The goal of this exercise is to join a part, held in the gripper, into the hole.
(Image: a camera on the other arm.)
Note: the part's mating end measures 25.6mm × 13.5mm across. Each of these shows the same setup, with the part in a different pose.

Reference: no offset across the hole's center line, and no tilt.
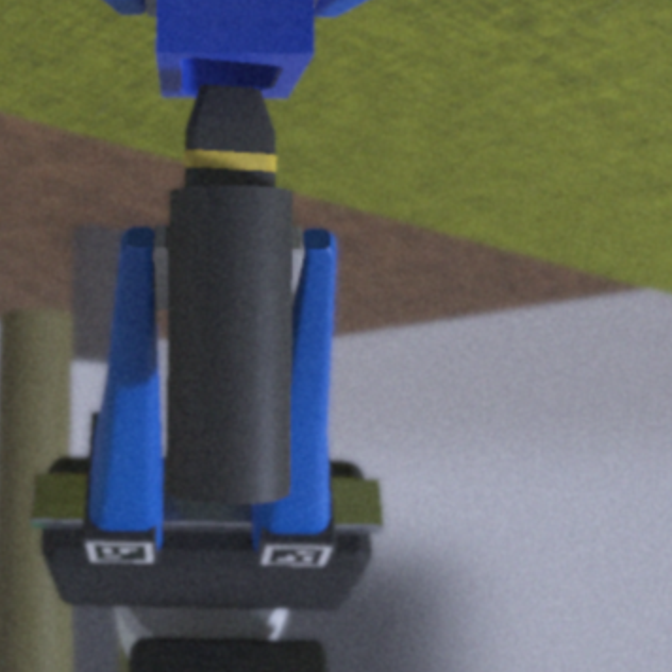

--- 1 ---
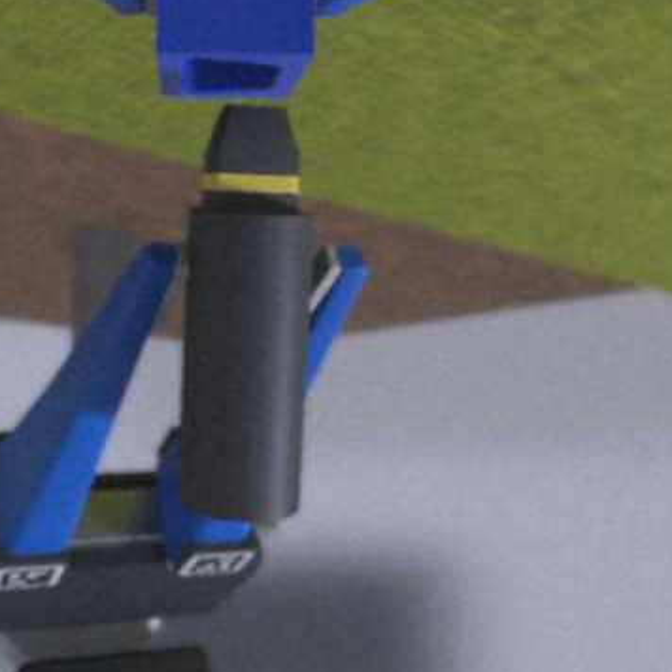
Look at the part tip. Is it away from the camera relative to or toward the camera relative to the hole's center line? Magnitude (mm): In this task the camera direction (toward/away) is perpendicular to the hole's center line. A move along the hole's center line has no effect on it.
1 mm toward
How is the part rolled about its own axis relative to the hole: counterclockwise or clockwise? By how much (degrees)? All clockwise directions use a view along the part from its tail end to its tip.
1° clockwise
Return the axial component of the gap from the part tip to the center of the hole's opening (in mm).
5

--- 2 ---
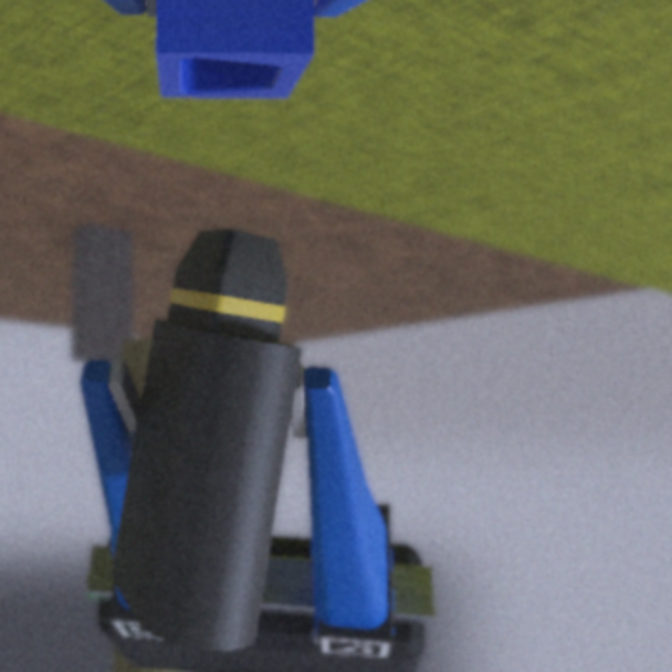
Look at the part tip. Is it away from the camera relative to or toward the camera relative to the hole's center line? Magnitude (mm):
5 mm away
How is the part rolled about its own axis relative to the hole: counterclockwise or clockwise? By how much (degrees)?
15° clockwise
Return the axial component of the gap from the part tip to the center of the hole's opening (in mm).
24

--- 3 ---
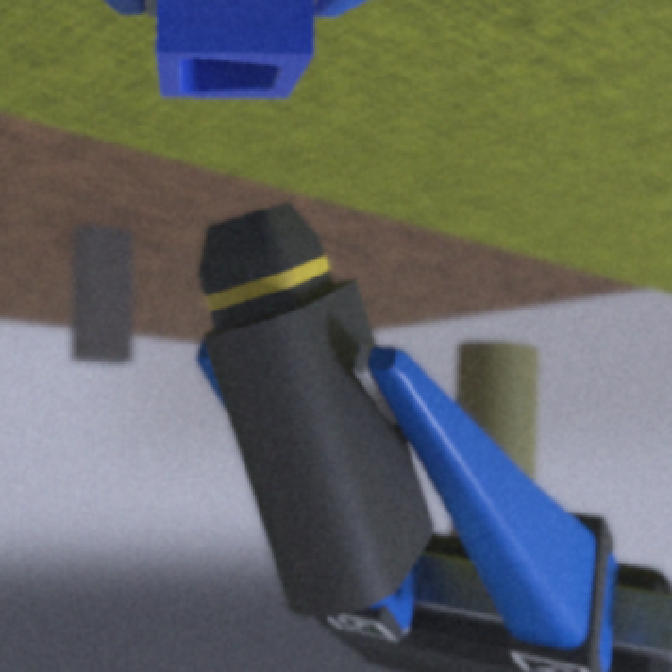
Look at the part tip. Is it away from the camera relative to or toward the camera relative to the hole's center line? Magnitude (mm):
6 mm away
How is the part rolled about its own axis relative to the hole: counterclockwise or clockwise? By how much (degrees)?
30° counterclockwise
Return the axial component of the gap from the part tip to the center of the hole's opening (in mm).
21

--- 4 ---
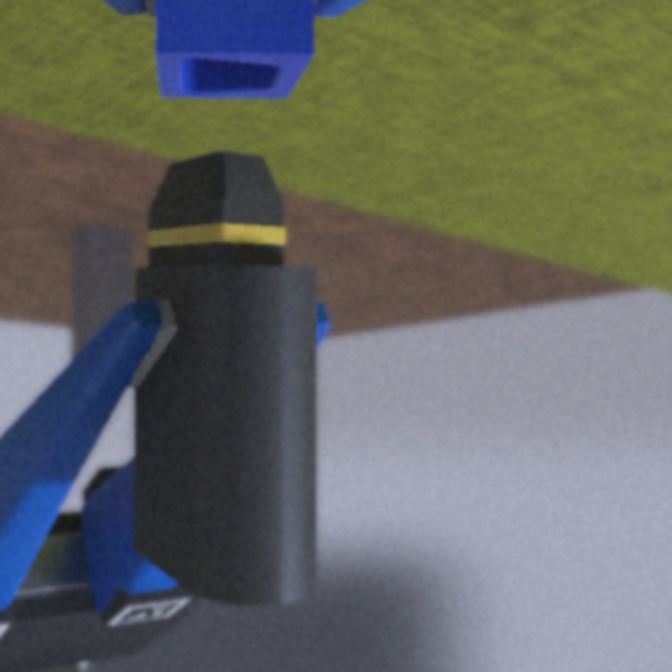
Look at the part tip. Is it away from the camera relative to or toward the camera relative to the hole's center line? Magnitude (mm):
8 mm toward
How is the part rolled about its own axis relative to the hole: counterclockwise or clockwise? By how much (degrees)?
24° clockwise
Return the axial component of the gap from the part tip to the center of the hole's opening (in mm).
14

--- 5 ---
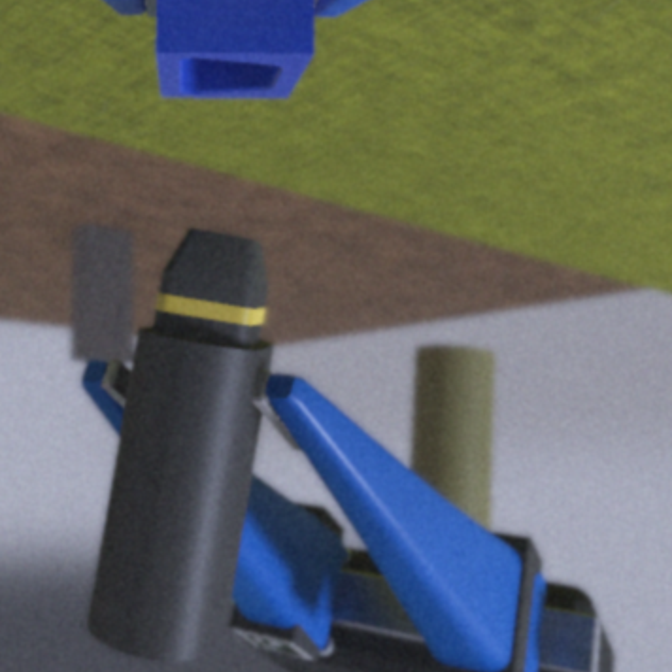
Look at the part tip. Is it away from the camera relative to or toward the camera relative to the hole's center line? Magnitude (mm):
0 mm
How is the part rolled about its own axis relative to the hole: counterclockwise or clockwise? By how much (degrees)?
12° counterclockwise
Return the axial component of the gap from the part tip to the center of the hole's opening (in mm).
25

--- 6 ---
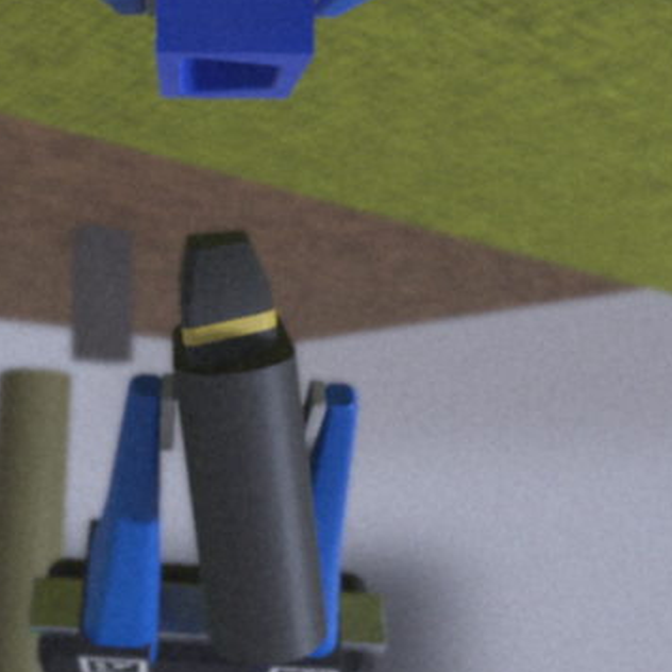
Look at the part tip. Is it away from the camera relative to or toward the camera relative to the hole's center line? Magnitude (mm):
4 mm toward
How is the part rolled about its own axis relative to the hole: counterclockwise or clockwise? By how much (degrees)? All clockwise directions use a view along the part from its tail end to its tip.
0°
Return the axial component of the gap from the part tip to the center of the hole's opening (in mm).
25

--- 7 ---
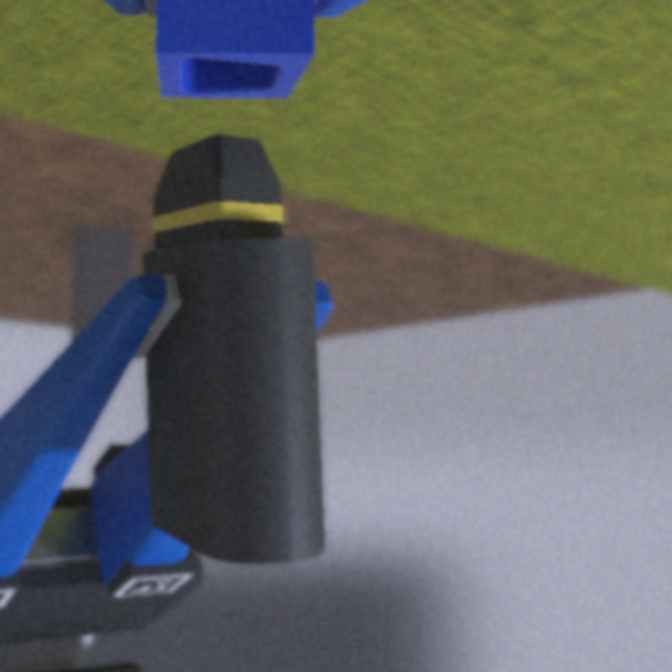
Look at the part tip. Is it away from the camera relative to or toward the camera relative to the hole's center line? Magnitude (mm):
2 mm toward
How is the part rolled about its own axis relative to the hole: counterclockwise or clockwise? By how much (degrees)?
22° clockwise
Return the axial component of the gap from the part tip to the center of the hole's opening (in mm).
11
